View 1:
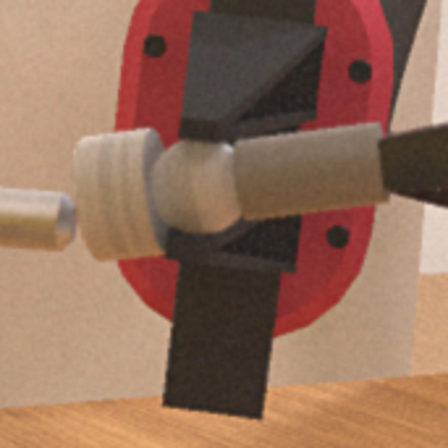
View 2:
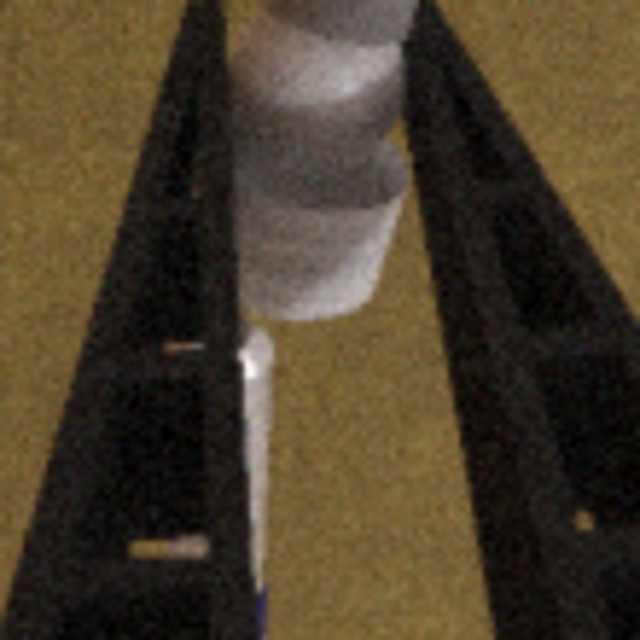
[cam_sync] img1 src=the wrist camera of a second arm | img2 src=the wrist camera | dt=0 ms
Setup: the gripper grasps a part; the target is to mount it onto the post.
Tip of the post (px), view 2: (217, 332)
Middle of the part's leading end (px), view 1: (90, 200)
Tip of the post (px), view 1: (73, 223)
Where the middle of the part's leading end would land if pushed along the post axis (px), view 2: (266, 288)
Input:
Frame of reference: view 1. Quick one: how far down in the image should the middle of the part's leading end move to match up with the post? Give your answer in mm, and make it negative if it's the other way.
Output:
3
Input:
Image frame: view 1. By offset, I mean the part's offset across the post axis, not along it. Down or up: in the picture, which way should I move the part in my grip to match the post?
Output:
down
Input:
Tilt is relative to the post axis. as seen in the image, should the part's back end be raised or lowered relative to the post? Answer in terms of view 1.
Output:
it should be lowered.
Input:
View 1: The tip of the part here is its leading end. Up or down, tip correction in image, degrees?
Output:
Up 11°
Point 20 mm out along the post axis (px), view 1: (216, 234)
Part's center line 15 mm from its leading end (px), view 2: (315, 85)
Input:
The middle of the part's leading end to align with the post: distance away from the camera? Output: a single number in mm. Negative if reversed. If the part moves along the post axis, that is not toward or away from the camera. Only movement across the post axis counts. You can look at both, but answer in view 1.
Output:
6
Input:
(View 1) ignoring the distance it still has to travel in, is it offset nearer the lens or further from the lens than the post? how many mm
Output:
nearer the lens, 6 mm
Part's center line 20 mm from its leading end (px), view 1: (234, 181)
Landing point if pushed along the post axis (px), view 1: (68, 198)
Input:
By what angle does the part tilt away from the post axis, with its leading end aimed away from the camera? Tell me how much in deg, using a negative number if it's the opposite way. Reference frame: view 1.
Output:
6
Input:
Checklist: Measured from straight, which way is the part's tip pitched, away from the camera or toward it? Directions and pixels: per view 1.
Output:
The tip is pitched 6° away from the camera.
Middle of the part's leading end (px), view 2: (267, 256)
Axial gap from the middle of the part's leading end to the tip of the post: 3 mm
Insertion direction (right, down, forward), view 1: [-0.99, -0.08, 0.08]
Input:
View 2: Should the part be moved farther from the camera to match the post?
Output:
No
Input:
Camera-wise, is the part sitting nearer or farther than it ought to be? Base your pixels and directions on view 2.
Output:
farther
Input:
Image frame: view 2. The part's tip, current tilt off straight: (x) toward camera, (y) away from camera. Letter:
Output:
x
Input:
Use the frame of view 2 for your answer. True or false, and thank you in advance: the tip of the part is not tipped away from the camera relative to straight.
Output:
True
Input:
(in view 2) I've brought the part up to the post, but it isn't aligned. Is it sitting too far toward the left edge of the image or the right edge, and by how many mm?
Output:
The right edge, 4 mm
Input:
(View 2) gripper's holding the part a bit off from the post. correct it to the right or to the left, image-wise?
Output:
to the left
